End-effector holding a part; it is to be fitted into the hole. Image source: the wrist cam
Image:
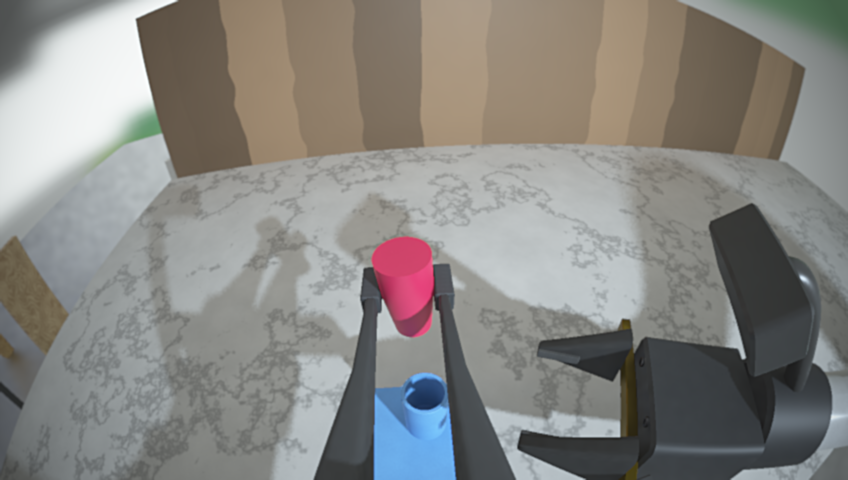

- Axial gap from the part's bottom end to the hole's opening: 5.34 cm
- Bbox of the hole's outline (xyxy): [404, 375, 444, 410]
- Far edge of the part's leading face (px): (412, 308)
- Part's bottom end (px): (413, 322)
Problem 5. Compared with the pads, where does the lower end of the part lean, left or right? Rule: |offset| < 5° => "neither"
neither
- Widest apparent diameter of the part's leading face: 37 px
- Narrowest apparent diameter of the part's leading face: 28 px
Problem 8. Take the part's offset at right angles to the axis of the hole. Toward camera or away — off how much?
10.4 mm away from the camera.
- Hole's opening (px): (424, 392)
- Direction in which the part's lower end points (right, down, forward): [0.09, 0.78, 0.62]
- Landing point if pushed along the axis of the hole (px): (417, 377)
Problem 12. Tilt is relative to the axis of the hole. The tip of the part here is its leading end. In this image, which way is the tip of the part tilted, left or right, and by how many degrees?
Right, 4 degrees
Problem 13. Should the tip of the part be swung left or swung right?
It should be swung left.
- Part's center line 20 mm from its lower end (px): (408, 293)
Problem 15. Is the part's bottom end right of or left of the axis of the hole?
Left
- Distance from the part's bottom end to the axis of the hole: 1.10 cm
